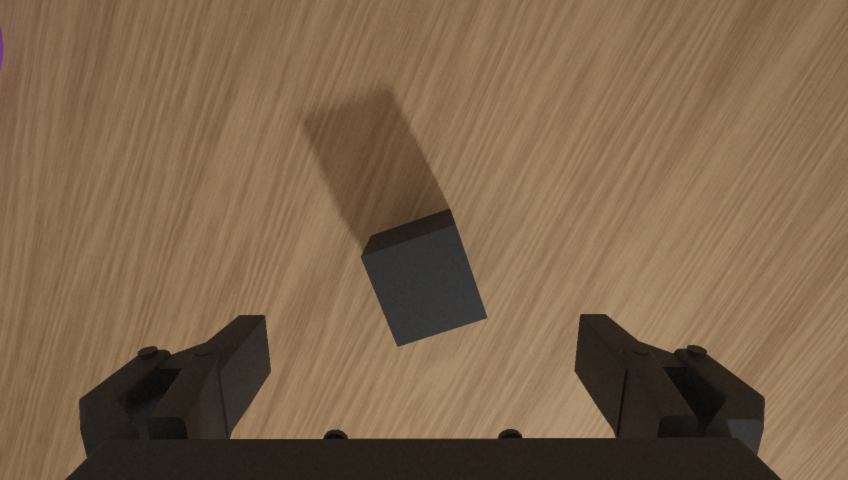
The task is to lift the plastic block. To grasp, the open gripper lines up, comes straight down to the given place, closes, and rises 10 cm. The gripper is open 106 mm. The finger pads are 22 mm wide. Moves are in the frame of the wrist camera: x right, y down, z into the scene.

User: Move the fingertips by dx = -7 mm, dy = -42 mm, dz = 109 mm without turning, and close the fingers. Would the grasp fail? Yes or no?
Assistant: No

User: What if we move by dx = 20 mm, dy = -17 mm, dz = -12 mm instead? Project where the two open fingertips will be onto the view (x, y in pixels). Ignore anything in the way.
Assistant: (316, 299) and (654, 298)

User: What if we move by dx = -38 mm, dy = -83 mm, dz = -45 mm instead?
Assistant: (33, 37) and (485, 37)

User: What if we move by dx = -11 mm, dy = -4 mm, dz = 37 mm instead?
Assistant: (274, 313) and (518, 312)
